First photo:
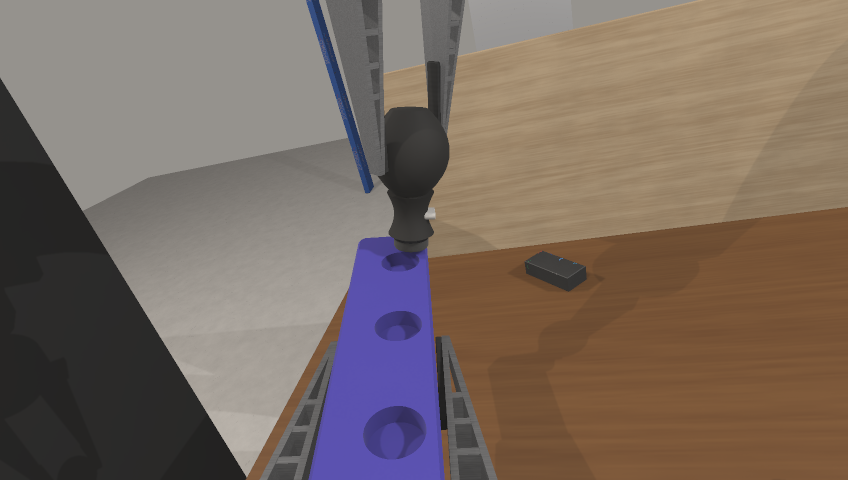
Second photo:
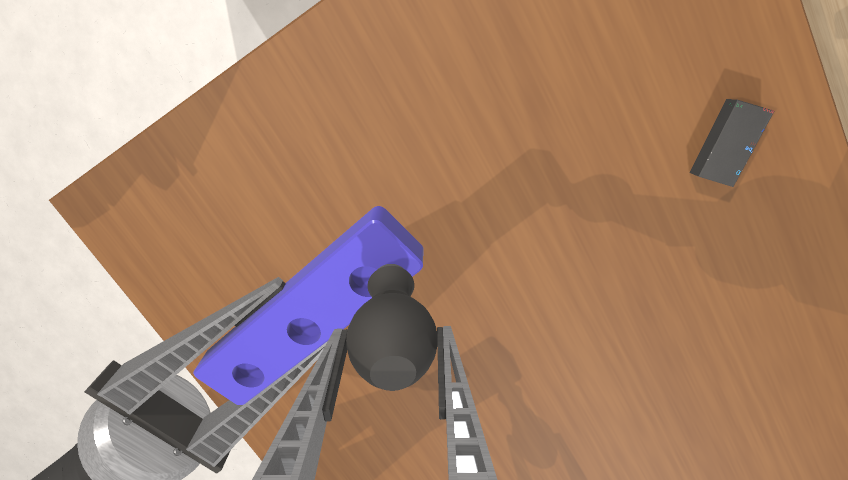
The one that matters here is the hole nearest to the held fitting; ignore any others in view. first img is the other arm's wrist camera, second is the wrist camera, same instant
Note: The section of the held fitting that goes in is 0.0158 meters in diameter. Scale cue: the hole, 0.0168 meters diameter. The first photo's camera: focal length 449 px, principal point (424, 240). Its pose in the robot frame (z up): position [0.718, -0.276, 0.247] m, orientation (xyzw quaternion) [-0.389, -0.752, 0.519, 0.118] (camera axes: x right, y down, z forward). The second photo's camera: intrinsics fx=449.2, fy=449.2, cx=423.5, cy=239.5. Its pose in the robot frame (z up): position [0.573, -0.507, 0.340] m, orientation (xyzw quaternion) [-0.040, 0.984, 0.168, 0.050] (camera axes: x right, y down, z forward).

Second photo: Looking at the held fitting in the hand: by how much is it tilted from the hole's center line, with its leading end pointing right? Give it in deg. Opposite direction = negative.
-5.3

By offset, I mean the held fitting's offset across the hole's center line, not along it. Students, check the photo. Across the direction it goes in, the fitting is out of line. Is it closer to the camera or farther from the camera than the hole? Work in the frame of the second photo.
Closer

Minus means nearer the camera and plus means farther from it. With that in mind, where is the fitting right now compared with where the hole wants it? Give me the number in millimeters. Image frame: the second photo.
-6 mm

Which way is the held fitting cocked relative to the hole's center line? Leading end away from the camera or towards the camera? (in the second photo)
Away

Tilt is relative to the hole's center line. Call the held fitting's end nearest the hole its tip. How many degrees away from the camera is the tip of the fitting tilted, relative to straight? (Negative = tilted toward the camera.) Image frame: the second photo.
1.8°

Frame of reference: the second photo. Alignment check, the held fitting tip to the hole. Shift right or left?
Left

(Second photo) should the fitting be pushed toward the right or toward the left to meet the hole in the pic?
toward the left
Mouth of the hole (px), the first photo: (400, 261)
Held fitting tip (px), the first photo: (411, 245)
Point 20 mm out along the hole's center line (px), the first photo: (396, 220)
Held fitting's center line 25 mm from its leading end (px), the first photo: (410, 192)
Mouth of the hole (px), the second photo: (366, 281)
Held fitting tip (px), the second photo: (390, 278)
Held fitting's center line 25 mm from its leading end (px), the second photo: (391, 310)
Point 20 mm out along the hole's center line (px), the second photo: (360, 307)
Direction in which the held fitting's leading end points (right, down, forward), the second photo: [-0.08, -0.45, 0.89]
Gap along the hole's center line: 2 mm
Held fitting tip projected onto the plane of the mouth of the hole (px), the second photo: (391, 275)
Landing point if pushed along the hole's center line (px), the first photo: (411, 249)

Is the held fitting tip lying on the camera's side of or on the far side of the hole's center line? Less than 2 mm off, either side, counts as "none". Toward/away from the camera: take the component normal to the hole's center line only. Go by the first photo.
Far side

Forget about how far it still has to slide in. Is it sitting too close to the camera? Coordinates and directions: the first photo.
No

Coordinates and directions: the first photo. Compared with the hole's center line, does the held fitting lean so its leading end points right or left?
Left

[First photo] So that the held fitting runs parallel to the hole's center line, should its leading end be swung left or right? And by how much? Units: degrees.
3.4° right
